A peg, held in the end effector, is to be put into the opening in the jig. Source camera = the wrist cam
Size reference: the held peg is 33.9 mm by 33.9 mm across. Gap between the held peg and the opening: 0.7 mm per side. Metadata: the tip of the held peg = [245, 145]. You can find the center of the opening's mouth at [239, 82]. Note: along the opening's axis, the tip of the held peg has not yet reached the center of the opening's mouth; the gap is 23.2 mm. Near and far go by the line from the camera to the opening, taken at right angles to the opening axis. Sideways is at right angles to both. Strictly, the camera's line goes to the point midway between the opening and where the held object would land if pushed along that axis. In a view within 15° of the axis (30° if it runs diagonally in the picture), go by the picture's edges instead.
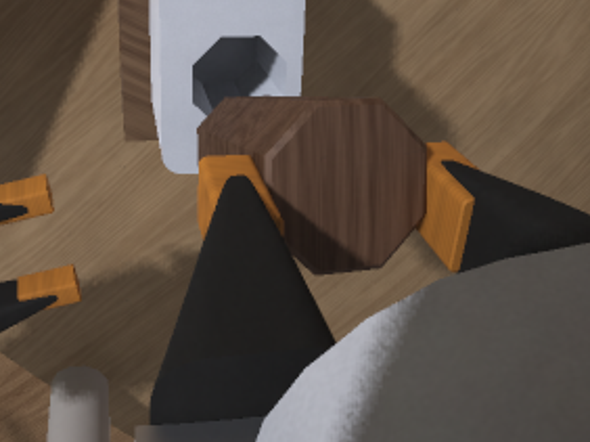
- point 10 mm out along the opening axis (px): [245, 92]
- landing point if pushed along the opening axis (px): [233, 120]

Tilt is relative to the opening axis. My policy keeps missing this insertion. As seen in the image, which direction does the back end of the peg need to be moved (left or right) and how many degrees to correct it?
Left, 9 degrees

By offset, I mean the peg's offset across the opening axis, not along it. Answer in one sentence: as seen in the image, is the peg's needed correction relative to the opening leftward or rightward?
Its needed correction is rightward.

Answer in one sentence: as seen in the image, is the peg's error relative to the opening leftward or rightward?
Its error is leftward.

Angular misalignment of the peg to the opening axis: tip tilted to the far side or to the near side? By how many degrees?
far side, 18°

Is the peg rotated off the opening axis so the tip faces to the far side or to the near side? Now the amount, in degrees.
far side, 18°

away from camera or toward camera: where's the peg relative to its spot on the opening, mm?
away from camera, 12 mm

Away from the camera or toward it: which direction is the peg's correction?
Toward the camera.
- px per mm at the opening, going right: 2.7
